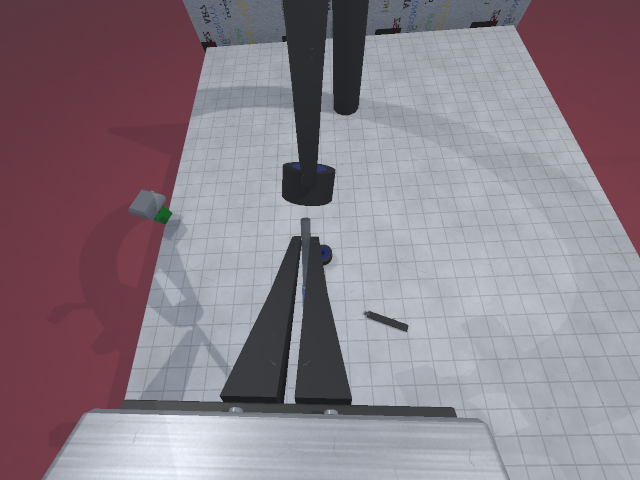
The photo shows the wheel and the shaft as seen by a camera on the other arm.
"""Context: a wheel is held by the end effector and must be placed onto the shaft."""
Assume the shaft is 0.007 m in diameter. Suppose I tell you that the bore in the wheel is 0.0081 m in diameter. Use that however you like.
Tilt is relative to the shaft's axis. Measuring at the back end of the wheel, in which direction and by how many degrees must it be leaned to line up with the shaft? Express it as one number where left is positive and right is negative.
+6°
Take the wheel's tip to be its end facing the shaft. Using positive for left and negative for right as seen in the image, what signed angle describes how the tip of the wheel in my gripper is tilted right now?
6°
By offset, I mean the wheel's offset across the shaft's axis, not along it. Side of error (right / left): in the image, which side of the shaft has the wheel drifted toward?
Right
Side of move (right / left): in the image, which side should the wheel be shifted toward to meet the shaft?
Left
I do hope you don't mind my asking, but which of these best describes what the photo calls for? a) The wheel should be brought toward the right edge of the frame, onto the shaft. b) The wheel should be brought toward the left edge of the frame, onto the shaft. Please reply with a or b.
b
